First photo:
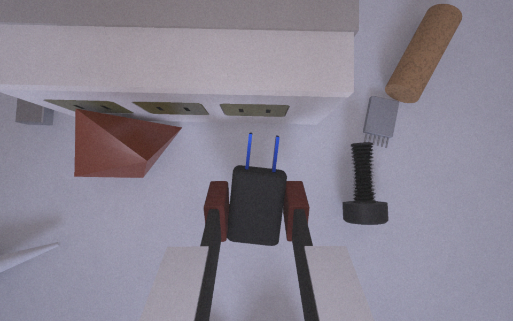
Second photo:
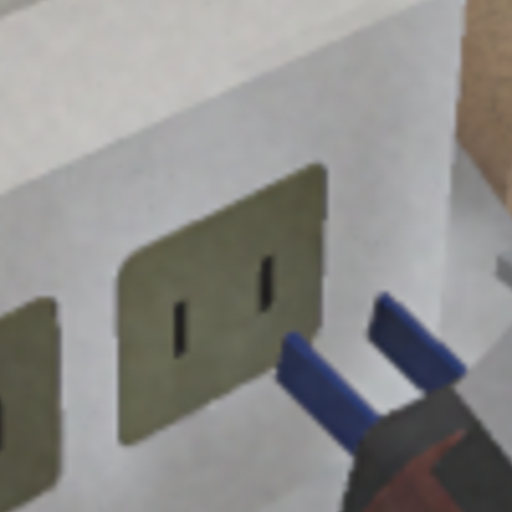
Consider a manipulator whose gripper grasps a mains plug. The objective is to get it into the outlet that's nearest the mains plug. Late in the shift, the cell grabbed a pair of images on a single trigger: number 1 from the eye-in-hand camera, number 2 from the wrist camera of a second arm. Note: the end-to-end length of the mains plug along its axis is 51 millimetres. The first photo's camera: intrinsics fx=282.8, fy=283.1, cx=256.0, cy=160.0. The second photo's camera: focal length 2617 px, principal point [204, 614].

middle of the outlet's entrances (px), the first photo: [254, 110]
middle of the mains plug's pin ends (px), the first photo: [264, 134]
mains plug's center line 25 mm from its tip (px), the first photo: [258, 185]
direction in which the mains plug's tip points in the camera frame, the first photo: [0.11, -0.98, -0.16]
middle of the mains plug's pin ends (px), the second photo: [328, 333]
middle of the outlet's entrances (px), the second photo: [223, 306]
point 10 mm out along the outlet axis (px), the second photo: [290, 345]
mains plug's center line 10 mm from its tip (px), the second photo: [389, 392]
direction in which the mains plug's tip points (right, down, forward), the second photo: [-0.61, -0.66, 0.45]
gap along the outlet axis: 10.9 mm
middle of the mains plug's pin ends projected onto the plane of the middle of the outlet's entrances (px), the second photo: [255, 291]
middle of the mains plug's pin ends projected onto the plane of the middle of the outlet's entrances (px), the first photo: [264, 111]

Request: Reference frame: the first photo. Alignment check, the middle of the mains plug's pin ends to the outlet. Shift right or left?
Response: left

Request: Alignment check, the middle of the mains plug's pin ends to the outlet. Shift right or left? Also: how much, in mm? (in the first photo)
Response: 4.7 mm left

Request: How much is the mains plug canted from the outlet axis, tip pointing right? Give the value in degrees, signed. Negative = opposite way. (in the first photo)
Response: 5

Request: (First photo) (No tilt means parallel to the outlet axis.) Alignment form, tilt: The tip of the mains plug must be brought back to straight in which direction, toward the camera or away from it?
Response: The tip must be brought back 12° away from the camera.
